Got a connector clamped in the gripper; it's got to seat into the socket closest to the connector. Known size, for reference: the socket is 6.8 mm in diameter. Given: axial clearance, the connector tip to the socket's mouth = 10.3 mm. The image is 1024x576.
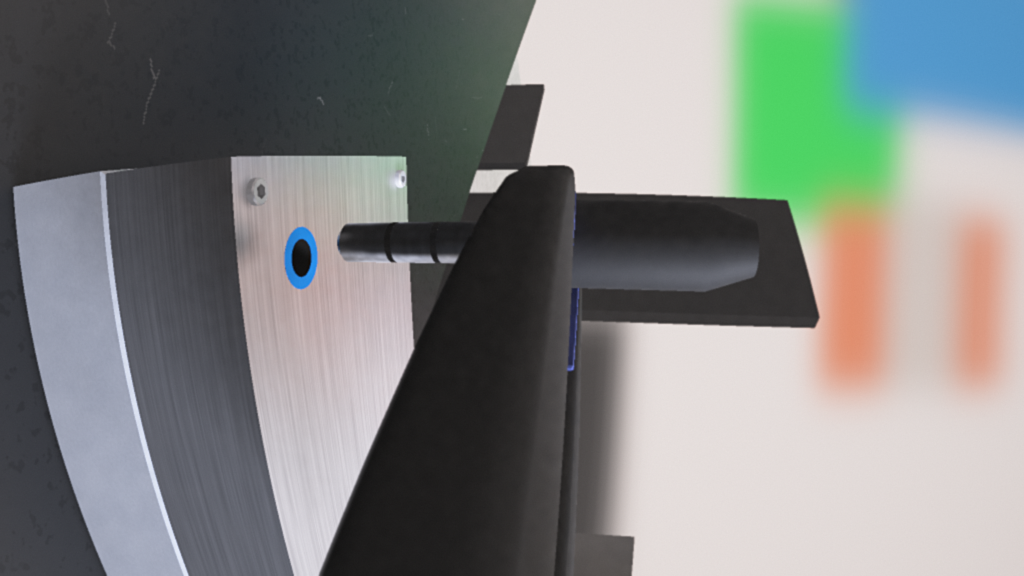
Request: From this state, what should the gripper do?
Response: Move the connector 2.7 mm down in the image and 3.1 mm away from the camera. Then slide it straight in.
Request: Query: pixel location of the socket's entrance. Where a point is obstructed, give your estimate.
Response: x=301, y=258
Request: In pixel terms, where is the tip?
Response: x=343, y=242
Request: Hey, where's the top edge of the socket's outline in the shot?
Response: x=301, y=238
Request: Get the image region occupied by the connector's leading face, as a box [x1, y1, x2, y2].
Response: [337, 229, 350, 256]
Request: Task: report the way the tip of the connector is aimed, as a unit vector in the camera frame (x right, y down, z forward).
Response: [-0.97, -0.03, 0.22]
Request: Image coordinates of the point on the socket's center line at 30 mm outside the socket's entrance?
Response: x=463, y=260
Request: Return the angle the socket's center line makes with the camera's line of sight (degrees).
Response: 57
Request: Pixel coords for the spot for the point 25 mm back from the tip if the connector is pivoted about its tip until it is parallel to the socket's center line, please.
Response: x=491, y=243
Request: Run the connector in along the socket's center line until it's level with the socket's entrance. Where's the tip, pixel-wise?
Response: x=292, y=242
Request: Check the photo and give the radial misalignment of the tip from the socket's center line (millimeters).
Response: 4.1
